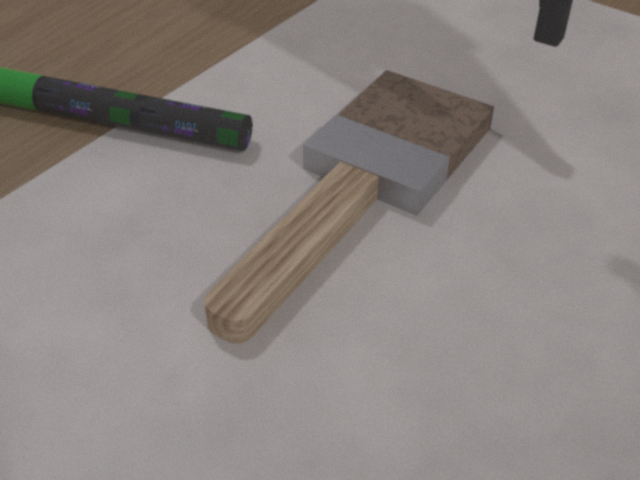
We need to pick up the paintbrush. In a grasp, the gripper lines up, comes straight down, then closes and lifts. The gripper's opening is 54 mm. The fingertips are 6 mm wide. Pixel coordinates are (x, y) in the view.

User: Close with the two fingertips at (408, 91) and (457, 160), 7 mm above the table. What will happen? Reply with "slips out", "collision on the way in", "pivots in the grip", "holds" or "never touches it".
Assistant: collision on the way in
